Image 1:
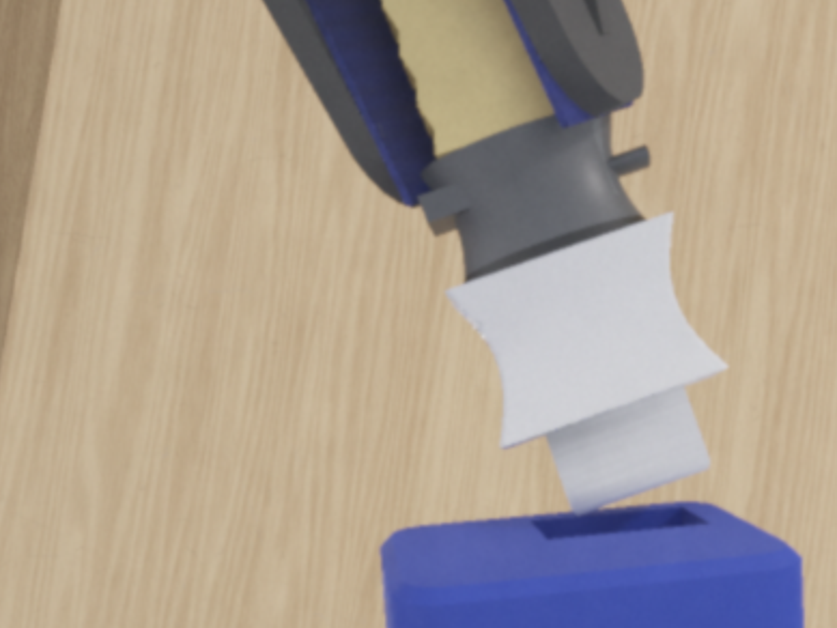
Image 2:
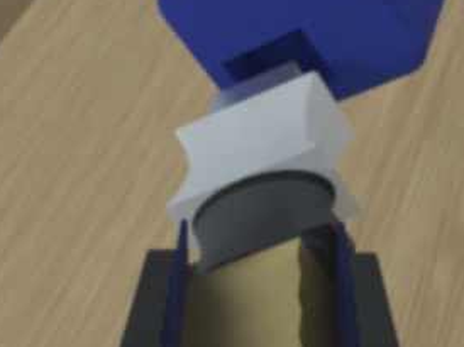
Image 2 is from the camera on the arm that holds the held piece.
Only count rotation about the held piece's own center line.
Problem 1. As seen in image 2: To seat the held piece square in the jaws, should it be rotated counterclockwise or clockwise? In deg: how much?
29° clockwise
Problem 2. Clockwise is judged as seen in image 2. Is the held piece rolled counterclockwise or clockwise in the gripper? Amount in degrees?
29° counterclockwise
